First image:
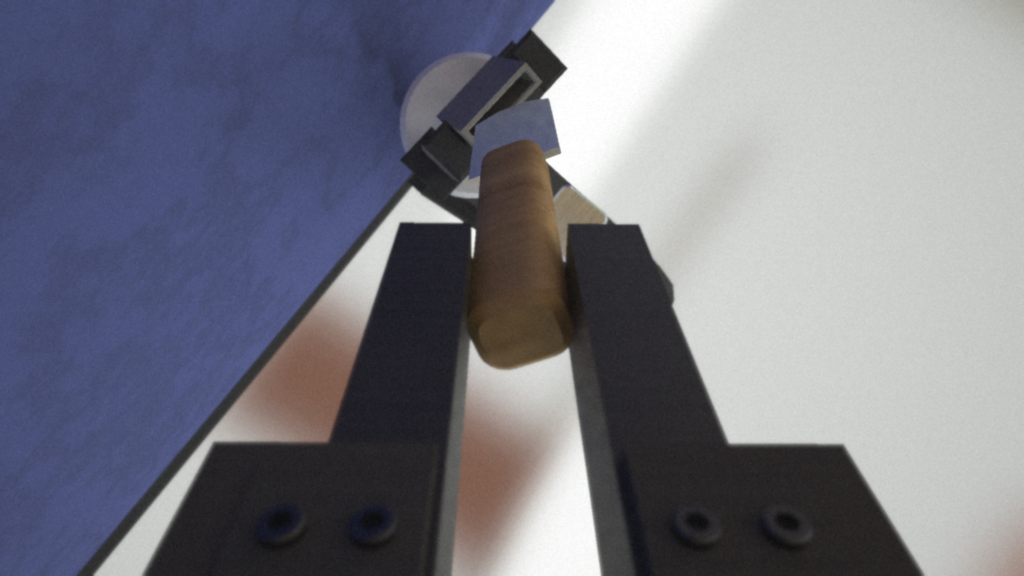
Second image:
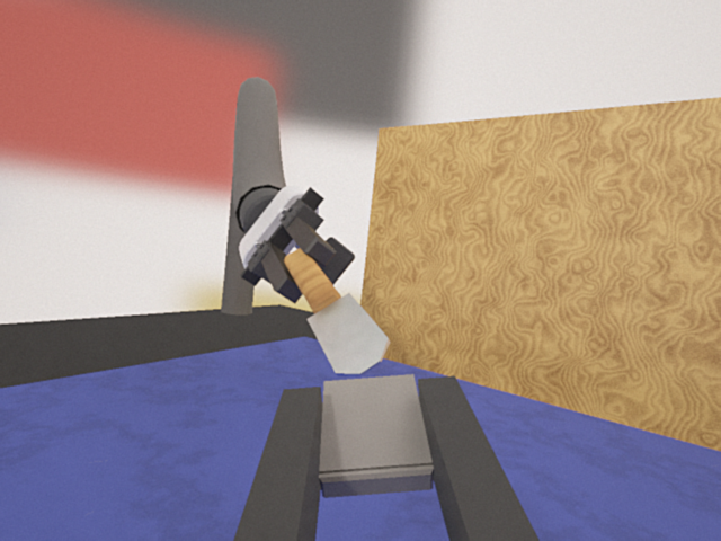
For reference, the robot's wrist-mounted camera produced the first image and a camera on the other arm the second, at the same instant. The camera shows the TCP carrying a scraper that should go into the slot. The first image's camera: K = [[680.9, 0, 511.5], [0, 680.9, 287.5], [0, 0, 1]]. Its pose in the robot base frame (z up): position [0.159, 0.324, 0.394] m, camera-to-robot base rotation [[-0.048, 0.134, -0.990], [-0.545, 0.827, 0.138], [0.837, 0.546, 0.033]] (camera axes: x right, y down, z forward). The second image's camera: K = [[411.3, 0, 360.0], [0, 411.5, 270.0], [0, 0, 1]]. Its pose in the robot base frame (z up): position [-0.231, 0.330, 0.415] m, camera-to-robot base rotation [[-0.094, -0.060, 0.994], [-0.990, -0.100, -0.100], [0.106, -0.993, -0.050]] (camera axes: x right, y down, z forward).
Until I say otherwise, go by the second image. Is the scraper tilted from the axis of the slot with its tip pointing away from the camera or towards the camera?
towards
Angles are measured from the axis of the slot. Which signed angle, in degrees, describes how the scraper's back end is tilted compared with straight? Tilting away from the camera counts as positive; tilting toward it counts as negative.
+7°
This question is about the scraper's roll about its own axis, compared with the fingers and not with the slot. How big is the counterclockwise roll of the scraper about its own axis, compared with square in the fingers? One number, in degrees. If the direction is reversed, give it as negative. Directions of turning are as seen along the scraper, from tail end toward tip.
22
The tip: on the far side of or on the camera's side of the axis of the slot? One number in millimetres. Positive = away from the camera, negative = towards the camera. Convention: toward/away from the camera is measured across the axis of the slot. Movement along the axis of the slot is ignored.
0
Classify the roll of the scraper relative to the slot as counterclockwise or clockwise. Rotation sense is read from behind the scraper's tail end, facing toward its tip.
clockwise
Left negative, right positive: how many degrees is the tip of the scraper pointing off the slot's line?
19°
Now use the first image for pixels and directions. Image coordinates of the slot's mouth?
(501, 106)
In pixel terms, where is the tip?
(512, 108)
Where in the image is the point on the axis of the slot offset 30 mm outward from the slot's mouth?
(532, 118)
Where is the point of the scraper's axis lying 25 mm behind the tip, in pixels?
(513, 130)
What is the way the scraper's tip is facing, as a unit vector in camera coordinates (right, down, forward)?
[-0.01, -0.50, 0.87]
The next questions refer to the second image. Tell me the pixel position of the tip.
(370, 368)
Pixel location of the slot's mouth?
(369, 387)
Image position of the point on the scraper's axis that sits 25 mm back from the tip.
(349, 337)
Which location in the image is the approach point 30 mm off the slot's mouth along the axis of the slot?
(365, 335)
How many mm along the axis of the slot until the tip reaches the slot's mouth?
10 mm
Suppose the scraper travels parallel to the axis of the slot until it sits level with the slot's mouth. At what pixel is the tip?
(372, 387)
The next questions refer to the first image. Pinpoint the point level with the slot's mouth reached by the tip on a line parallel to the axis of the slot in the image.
(503, 104)
